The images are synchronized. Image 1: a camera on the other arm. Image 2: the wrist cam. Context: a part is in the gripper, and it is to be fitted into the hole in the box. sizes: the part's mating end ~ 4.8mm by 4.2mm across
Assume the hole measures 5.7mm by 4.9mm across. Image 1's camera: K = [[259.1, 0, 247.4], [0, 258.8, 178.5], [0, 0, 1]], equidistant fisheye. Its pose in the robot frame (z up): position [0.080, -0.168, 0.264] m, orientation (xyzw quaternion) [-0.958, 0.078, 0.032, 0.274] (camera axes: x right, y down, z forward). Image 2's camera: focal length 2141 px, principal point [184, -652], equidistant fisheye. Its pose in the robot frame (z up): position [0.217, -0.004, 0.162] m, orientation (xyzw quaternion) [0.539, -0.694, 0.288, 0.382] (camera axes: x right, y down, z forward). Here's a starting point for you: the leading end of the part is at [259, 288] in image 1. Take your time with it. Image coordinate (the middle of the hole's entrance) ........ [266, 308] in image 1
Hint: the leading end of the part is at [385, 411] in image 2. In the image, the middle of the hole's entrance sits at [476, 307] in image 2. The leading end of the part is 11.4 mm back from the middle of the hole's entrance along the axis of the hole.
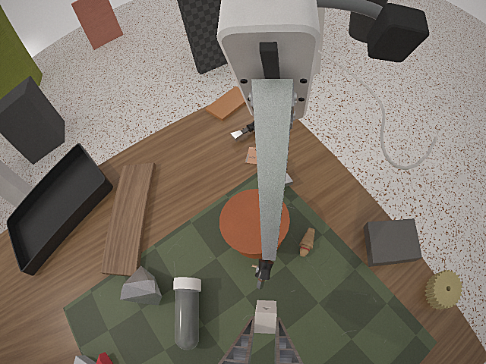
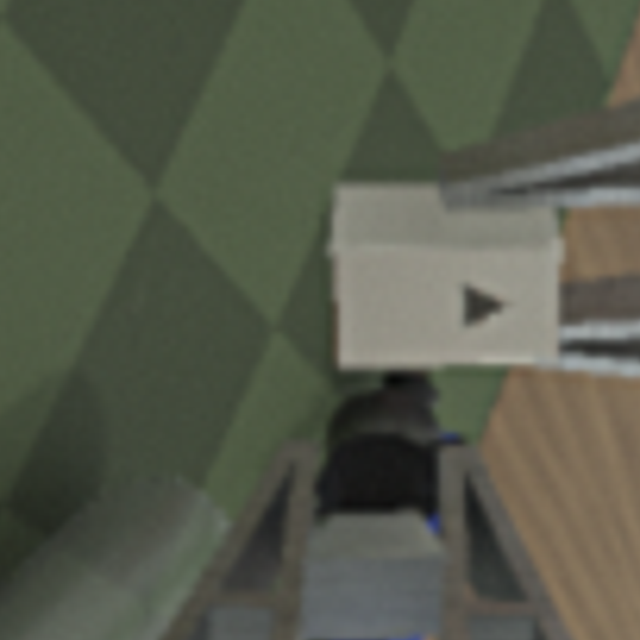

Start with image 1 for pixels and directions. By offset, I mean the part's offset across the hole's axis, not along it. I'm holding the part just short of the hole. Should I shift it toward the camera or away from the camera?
I should shift it toward the camera.

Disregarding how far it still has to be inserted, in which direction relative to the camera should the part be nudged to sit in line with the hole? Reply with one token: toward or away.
toward

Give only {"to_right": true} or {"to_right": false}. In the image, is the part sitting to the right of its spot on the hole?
{"to_right": false}

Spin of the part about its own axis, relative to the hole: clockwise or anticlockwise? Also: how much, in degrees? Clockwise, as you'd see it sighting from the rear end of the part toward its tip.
Unclear from this view: somewhere between 8° clockwise and 25° anticlockwise. A closer look or another angle would help.

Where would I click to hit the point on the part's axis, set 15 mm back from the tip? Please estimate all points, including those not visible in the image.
[264, 269]

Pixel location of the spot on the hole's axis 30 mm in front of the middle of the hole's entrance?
[268, 267]

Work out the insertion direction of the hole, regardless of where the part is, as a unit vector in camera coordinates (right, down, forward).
[-0.04, 1.00, -0.07]

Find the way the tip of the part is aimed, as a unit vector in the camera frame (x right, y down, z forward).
[-0.22, 0.97, -0.05]

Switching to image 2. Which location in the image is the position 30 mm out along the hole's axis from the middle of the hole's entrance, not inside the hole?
[482, 455]

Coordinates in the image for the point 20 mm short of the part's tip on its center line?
[380, 483]

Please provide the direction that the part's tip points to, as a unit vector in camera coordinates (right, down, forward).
[0.11, 0.15, 0.98]

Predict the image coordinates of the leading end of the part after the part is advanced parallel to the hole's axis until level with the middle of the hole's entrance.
[387, 357]

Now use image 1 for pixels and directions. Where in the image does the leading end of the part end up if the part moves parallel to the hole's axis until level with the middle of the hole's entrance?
[258, 302]

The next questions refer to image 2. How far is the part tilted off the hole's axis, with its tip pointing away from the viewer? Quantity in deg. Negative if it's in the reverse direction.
10

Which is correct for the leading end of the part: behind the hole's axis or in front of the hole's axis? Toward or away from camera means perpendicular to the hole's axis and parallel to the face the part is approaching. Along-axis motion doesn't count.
behind

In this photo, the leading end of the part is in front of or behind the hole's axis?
behind
